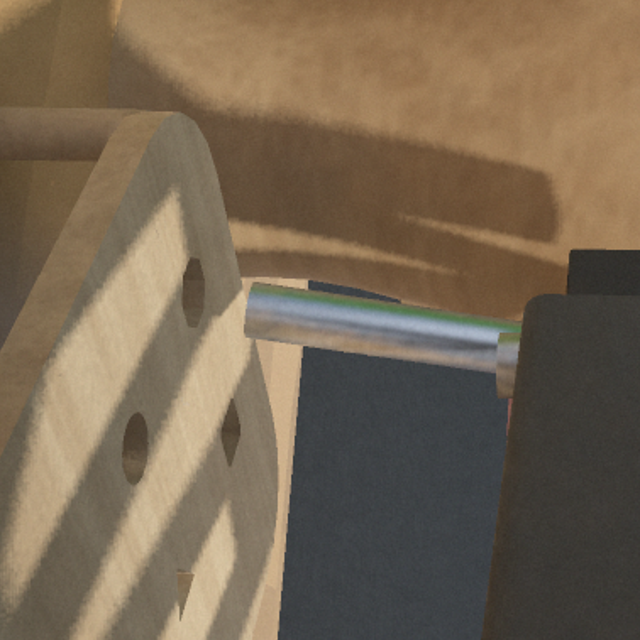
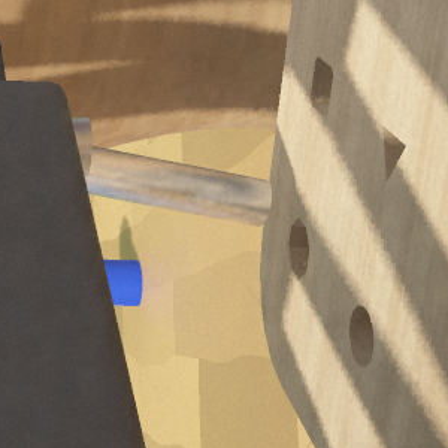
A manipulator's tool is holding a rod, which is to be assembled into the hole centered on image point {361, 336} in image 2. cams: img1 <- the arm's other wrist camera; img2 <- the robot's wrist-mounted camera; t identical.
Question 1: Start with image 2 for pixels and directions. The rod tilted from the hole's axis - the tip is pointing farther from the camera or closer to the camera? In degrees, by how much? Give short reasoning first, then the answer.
Tip at (261, 203)
10 mm back along its center line: (180, 187)
If it were straight, that would be at (178, 201)
The difference has a component of 1.5 px closer to the camera
At about 2.02 px/mm, that's 1.5 / 2.02 = 0.7 mm
Its tail end leans asin(0.7 / 10) = 4° that way, so its tip points farther from the camera
=> 4° farther
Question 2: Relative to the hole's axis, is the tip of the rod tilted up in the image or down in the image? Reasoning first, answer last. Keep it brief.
Tip at (261, 203)
10 mm back along its center line: (180, 187)
If it were straight, that would be at (178, 201)
The difference has a component of 13.7 px up in the image
At about 8.39 px/mm, that's 13.7 / 8.39 = 1.6 mm
Its tail end leans asin(1.6 / 10) = 9° that way, so its tip points down in the image
=> Down
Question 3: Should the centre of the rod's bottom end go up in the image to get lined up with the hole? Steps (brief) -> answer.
Tip at (261, 203), hole at (361, 336)
Gap along the axis ≈ 4.1 mm
Pushed straight in, it lands at (296, 204)
Its miss has a component of 130.0 px up in the image
Scale that way ≈ 9.14 px/mm
Offset = 130.0 / 9.14 = 14.2 mm
=> No
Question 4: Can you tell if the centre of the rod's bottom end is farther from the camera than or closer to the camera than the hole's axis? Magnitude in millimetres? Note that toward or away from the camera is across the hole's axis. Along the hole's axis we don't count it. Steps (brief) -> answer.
Image 2: tip at (261, 203), hole at (361, 336)
Image 1: tip at (250, 309), hole at (135, 448)
Let g be the gap along the axis, d the offset away from image 2's camera, and s the offset downward in image 2
s ≈ -14.2 mm
In image 2 it looks 10.2 mm out along the axis: 0.93 g + 0.36 d + 0.02 s = 10.2
In image 1 it looks -14.2 mm across the axis (down is positive): -0.97 d - 0.25 s = -14.2
Solving: g = 4.2 mm, d = 18.3 mm
=> 18.3 mm farther
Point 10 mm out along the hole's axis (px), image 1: (252, 451)
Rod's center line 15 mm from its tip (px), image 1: (398, 331)
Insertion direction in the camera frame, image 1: [-1.00, -0.02, 0.01]
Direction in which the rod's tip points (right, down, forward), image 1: [-0.98, -0.15, -0.12]
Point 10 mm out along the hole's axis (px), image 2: (262, 333)
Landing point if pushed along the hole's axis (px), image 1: (209, 308)
